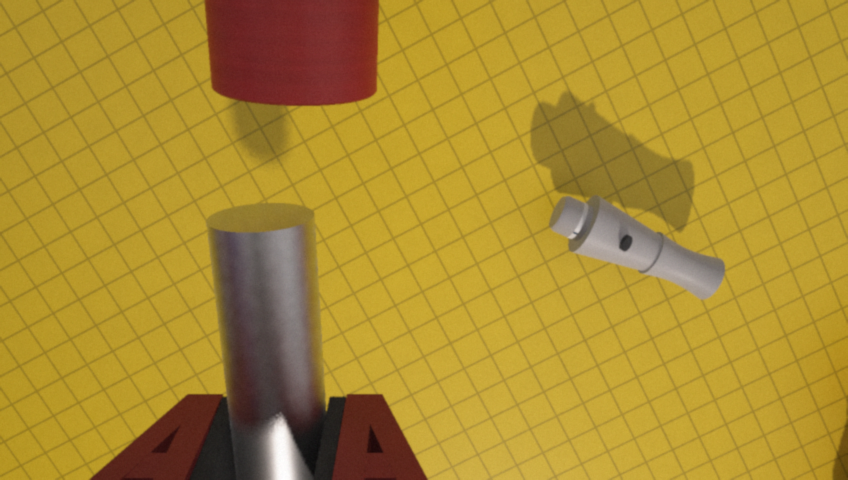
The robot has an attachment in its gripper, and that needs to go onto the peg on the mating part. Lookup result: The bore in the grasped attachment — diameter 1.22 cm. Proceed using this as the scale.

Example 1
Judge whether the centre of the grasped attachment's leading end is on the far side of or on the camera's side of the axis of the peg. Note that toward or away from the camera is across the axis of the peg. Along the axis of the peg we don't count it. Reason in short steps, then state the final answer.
Leading end at (296, 89), peg at (261, 216)
Gap along the axis ≈ 12.3 mm
Pushed straight on, it lands at (302, 188)
Its miss has a component of 25.0 px away from the camera
Scale that way ≈ 2.17 px/mm
Offset = 25.0 / 2.17 = 11.5 mm
Answer: Far side
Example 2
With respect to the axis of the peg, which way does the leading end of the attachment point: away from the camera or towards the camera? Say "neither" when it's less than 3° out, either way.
Away
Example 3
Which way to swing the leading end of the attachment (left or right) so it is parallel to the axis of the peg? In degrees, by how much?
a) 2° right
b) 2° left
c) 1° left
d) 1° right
a
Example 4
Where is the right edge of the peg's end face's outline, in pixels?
(314, 213)
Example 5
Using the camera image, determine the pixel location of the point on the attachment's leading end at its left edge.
(212, 88)
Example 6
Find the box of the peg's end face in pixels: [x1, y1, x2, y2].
[206, 202, 314, 232]
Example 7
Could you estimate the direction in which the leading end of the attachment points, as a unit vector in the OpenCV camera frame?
[-0.06, 0.91, 0.41]
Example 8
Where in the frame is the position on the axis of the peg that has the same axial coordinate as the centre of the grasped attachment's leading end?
(251, 99)
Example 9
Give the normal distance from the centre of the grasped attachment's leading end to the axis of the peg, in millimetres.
12.6
